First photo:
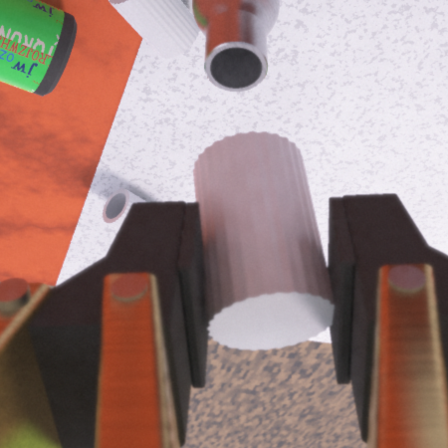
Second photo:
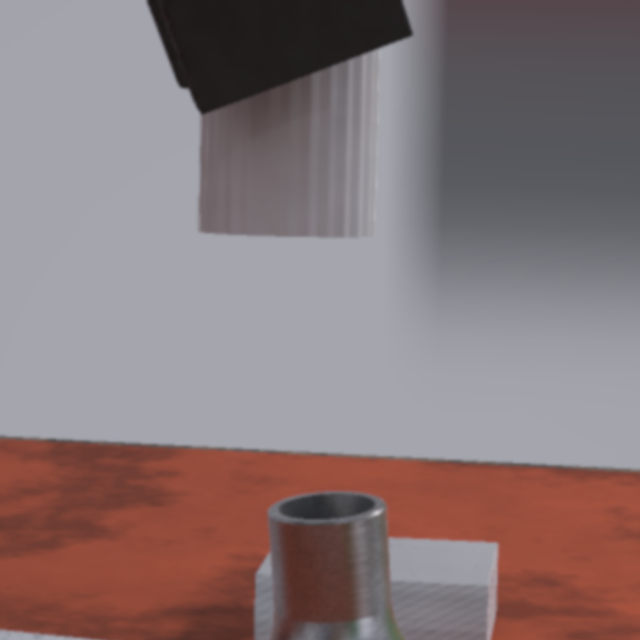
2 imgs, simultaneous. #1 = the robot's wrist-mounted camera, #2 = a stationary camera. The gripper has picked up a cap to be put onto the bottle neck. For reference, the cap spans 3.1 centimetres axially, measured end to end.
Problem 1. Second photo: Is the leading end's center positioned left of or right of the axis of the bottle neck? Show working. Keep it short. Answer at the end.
Leading end at (287, 233), bottle neck at (326, 506)
Gap along the axis ≈ 32.0 mm
Pushed straight on, it lands at (304, 503)
Its miss has a component of 22.4 px left
Scale that way ≈ 8.51 px/mm
Offset = 22.4 / 8.51 = 2.6 mm
=> left
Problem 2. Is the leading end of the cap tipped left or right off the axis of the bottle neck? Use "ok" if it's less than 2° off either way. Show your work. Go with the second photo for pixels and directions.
Leading end at (287, 233)
10 mm back along its center line: (288, 145)
If it were straight, that would be at (281, 146)
The difference has a component of 7.5 px right
At about 8.79 px/mm, that's 7.5 / 8.79 = 0.9 mm
Its tail end leans asin(0.9 / 10) = 5° that way, so its leading end points left
=> left
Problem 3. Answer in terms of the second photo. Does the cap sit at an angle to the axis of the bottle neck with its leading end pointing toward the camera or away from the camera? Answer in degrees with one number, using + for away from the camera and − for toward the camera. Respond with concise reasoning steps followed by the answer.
If it were straight, the cap would be seen about 81° from end-on
It's seen about 88° from end-on
Its tail end leans 88 - 81 = 7° away from the camera, so its leading end points toward the camera
=> -7
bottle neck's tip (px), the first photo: (236, 68)
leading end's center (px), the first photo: (248, 167)
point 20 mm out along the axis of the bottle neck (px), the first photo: (236, 132)
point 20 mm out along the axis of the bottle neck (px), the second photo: (316, 338)
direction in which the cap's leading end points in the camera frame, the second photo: [-0.03, 0.99, 0.13]
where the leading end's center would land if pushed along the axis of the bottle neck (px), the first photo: (246, 59)
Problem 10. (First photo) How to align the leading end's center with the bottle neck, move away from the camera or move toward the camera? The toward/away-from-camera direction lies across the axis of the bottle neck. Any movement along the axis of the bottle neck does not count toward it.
away
